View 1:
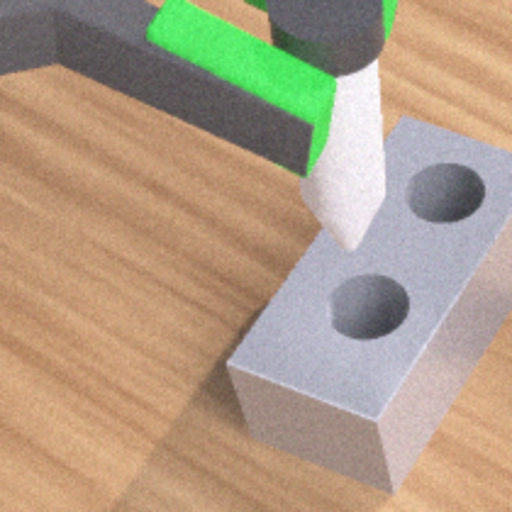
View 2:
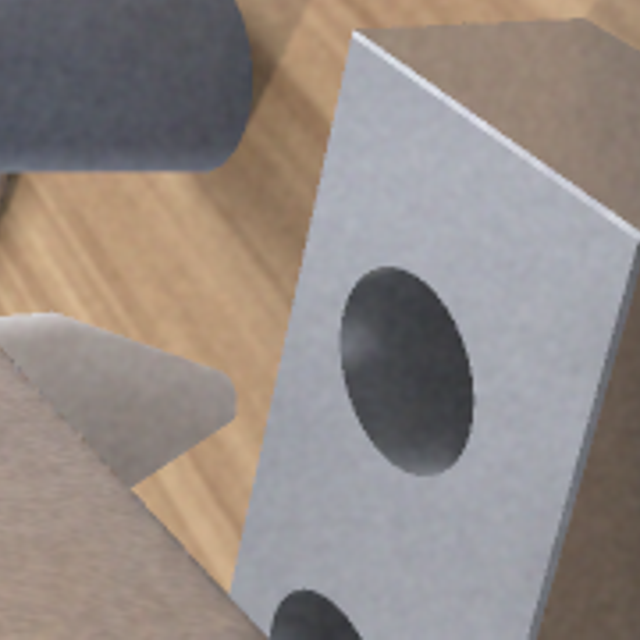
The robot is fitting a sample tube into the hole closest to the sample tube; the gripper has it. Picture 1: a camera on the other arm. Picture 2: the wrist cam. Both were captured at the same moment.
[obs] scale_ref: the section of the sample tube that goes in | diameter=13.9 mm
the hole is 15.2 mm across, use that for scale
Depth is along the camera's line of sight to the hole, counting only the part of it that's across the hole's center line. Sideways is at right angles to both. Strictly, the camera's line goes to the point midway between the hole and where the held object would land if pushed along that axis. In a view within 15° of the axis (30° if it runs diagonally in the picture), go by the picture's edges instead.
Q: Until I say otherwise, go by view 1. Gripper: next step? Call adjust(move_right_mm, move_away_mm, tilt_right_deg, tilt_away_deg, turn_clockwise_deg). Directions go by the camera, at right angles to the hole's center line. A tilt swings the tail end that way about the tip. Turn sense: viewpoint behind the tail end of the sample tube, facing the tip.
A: adjust(0.9, -0.4, -5, 1, 0)
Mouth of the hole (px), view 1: [368, 306]
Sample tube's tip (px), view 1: [348, 242]
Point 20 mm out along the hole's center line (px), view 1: [350, 227]
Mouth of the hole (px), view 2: [403, 370]
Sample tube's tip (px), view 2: [225, 396]
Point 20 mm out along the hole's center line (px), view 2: [171, 397]
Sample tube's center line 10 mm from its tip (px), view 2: [96, 410]
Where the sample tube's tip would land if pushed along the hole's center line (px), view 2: [411, 374]
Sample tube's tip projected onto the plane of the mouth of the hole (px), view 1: [363, 306]
